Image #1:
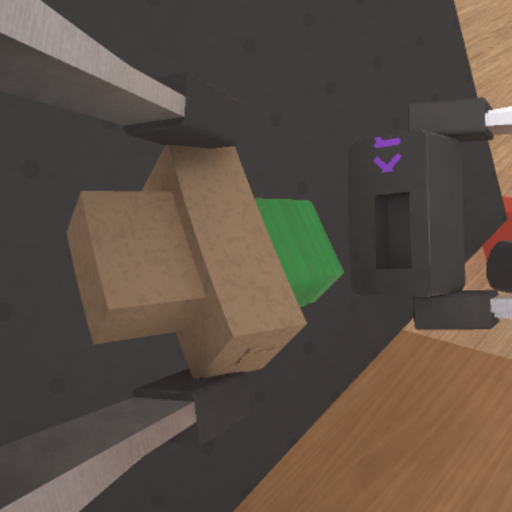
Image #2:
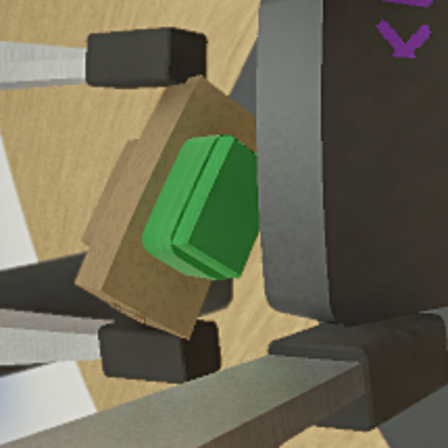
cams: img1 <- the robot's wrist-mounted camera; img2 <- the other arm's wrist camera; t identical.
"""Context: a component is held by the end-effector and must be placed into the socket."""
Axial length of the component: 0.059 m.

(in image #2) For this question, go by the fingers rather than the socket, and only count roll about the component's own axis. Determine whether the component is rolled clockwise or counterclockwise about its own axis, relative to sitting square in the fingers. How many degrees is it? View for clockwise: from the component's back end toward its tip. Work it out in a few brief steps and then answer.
Across its tip, its midline runs from (214, 259) to (259, 157)
Square in the fingers, that would run from (241, 265) to (234, 148)
So it's rolled about 32° counterclockwise
Answer: counterclockwise, 32 degrees
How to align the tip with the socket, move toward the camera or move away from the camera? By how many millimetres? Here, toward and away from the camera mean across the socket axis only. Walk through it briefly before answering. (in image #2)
Image #2: tip at (236, 207), socket at (328, 180)
Image #1: tip at (314, 251), socket at (392, 231)
Let g be the gap along the axis, d the offset away from image #2's camera, and s the offset downward in image #2
s ≈ 5.1 mm
In image #2 it looks 17.2 mm out along the axis: 0.58 g - 0.81 d + 0.02 s = 17.2
In image #1 it looks 19.6 mm out along the axis: 0.65 g + 0.75 d - 0.11 s = 19.6
Solving: g = 30.3 mm, d = 0.6 mm
Answer: toward, 0.6 mm
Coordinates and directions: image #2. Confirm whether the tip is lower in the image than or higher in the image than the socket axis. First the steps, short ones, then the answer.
Tip at (236, 207), socket at (328, 180)
Gap along the axis ≈ 30.2 mm
Pushed straight in, it lands at (330, 214)
Its miss has a component of 33.5 px down in the image
Scale that way ≈ 6.61 px/mm
Offset = 33.5 / 6.61 = 5.1 mm
Answer: lower
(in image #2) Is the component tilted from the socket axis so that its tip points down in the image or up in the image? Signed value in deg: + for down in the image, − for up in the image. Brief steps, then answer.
Tip at (236, 207)
50 mm back along its center line: (140, 205)
If it were straight, that would be at (132, 199)
The difference has a component of 6.0 px down in the image
At about 4.68 px/mm, that's 6.0 / 4.68 = 1.3 mm
Its back end leans asin(1.3 / 50) = 1° that way, so its tip points up in the image
Answer: -1
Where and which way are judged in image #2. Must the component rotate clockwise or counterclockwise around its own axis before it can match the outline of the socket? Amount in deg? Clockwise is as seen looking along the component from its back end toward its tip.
clockwise, 32 degrees
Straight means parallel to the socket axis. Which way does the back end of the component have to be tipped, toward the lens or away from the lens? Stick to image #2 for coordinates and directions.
Toward the lens
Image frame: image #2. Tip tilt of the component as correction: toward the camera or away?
As correction, the tip should be tilted 2° away from the camera.
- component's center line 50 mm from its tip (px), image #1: (127, 264)
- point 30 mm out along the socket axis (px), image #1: (315, 230)
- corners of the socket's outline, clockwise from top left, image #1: (374, 195), (409, 191), (411, 268), (376, 269)
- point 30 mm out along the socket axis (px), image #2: (235, 178)
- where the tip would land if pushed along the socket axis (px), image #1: (392, 248)
